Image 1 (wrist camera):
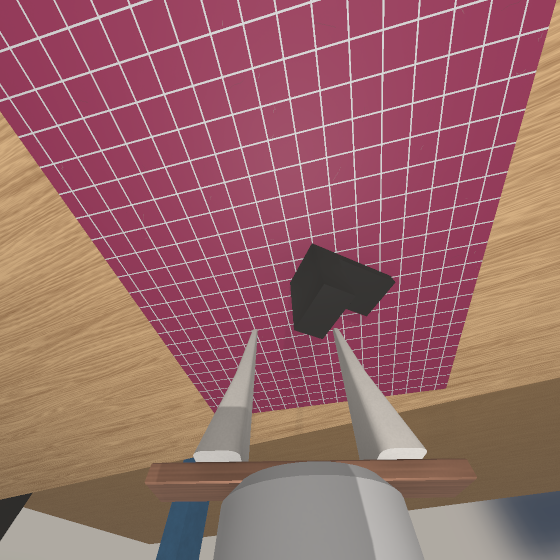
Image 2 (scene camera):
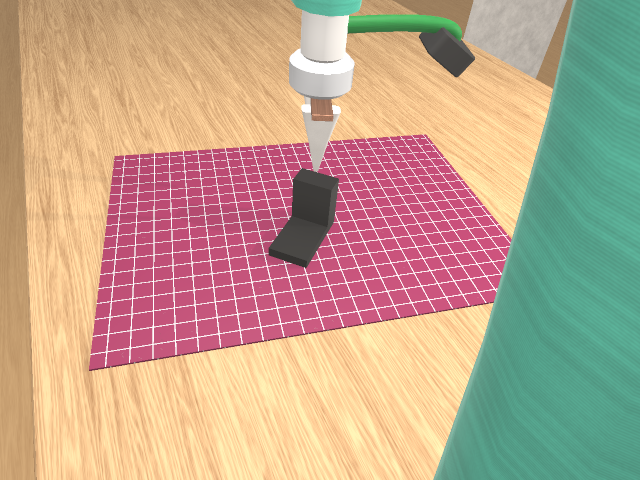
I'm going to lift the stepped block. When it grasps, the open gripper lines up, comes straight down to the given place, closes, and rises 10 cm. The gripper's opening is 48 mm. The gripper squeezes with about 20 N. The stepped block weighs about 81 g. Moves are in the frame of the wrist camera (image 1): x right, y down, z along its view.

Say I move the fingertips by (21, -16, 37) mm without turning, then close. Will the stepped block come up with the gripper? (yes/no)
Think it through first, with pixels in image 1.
Open fingertips: (288, 301) and (349, 300)
Their height above the table: 35 mm
Way in: clear.
The fingers overlap it by 26 mm from their tips.
Width at the pads: 29 mm
Once gripped, the pads press on it about 5° from head-on.
Weight: about 81 g
Center of mass: (328, 287), 16 mm horizontally from the middle of where it's gripped
The pads can hold that.
Answer: yes

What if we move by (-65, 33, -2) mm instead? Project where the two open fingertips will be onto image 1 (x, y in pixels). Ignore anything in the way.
(153, 384) and (230, 383)

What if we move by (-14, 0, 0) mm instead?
(235, 331) and (310, 330)

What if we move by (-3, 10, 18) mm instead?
(256, 339) and (324, 339)

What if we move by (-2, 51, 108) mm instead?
(264, 356) and (308, 355)
